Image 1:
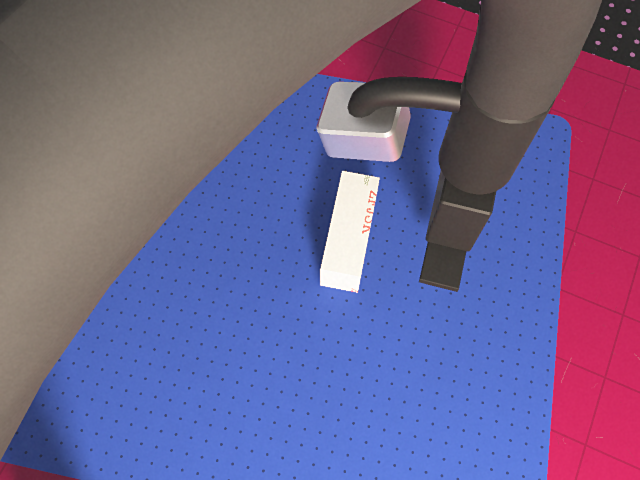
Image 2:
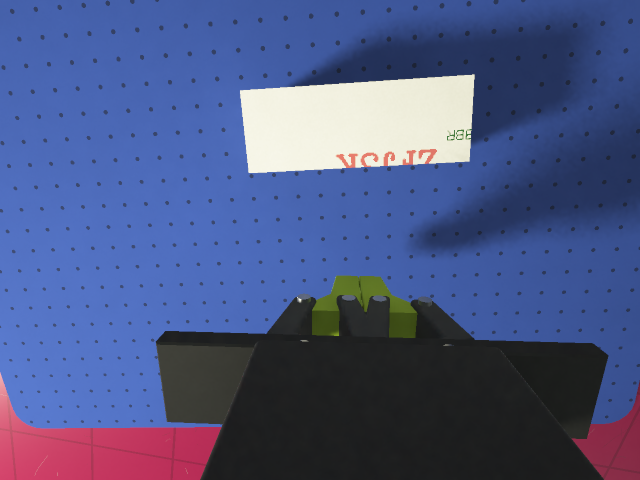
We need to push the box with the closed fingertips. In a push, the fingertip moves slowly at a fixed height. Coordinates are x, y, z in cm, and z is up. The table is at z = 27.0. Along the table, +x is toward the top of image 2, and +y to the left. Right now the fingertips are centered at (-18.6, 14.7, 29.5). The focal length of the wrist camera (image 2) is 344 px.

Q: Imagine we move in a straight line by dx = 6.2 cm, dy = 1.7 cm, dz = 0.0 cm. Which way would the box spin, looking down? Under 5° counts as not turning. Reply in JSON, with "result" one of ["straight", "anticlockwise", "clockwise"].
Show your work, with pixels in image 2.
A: The push goes from (358, 287) to (317, 132).
In image 2, it goes mostly up.
The center of mass is at (353, 128).
The push's line passes left of the center of mass.
Pushing up, left of the center of mass, turns it clockwise.
Answer: {"result": "clockwise"}
